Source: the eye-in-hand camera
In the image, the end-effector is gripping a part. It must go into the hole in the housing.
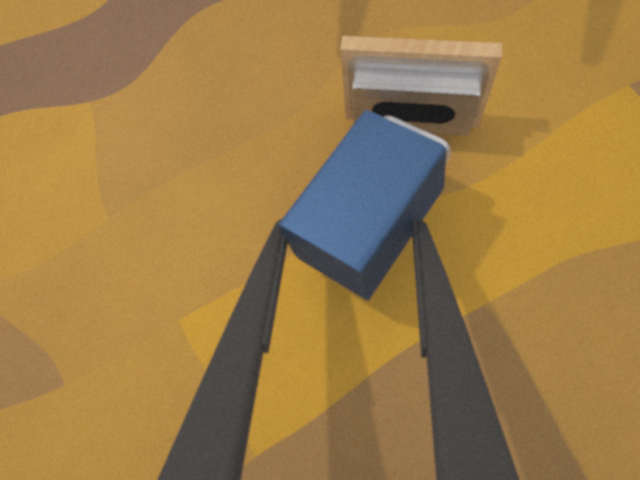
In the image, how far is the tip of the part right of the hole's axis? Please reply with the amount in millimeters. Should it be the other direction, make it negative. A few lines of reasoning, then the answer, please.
Leading end at (416, 135), hole at (413, 112)
Gap along the axis ≈ 11.4 mm
Pushed straight in, it lands at (418, 102)
Its miss has a component of 5.0 px right
Scale that way ≈ 3.39 px/mm
Offset = 5.0 / 3.39 = 1.5 mm
=> +1.5
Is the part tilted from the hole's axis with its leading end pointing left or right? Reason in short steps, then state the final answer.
Leading end at (416, 135)
30 mm back along its center line: (358, 216)
If it were straight, that would be at (407, 231)
The difference has a component of 50.6 px left
At about 3.75 px/mm, that's 50.6 / 3.75 = 13.5 mm
Its rear end leans asin(13.5 / 30) = 27° that way, so its leading end points right
=> Right
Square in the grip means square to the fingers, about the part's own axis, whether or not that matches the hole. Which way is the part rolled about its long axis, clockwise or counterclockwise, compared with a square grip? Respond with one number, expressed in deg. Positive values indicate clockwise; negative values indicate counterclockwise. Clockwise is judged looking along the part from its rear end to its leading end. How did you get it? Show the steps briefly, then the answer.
Across its leading end, its midline runs from (383, 120) to (450, 151)
Square in the fingers, that would run from (383, 118) to (450, 153)
So it's rolled about 6° counterclockwise
=> -6
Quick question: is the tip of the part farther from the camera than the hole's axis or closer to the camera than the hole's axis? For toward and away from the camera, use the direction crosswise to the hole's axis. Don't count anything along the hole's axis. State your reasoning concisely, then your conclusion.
Leading end at (416, 135), hole at (413, 112)
Gap along the axis ≈ 11.4 mm
Pushed straight in, it lands at (418, 102)
Its miss has a component of 10.6 px closer to the camera
Scale that way ≈ 2.05 px/mm
Offset = 10.6 / 2.05 = 5.2 mm
=> Closer
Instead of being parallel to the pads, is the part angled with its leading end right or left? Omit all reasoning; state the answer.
Right
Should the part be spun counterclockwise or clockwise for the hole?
Clockwise
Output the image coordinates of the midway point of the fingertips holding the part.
(350, 223)
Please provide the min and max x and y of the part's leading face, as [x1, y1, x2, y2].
[382, 116, 450, 155]
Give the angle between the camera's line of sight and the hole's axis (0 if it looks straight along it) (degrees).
54 degrees
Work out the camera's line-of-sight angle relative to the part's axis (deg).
61 degrees
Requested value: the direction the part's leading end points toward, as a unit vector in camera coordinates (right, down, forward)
[0.57, -0.78, 0.25]
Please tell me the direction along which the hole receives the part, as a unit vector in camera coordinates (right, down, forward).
[0.14, -0.92, 0.36]
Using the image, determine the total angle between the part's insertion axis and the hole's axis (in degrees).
27 degrees
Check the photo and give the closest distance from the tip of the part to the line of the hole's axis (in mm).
5.4 mm
